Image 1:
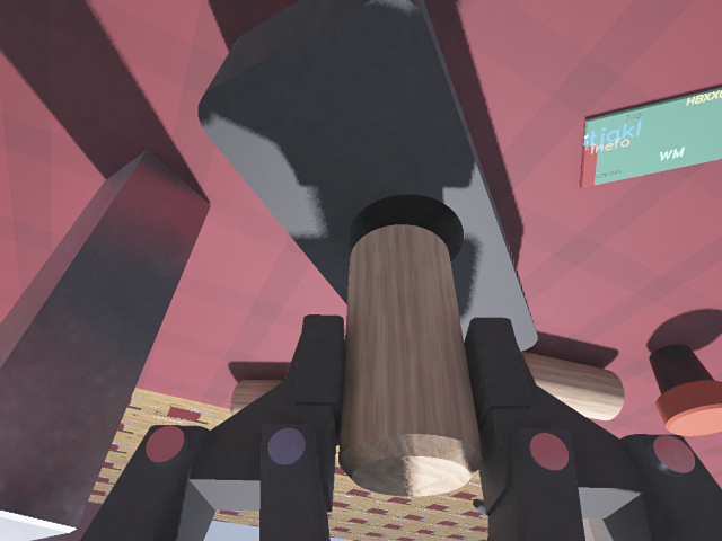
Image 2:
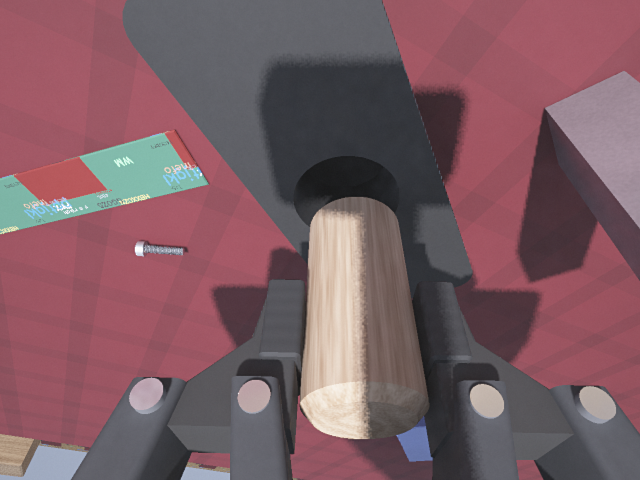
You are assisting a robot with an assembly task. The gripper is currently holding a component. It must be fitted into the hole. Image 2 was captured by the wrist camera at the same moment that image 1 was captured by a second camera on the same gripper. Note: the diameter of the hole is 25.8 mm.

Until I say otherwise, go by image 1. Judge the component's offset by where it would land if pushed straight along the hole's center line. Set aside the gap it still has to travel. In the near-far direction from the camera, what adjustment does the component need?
Move it farther from the camera.
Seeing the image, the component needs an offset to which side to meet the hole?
The right
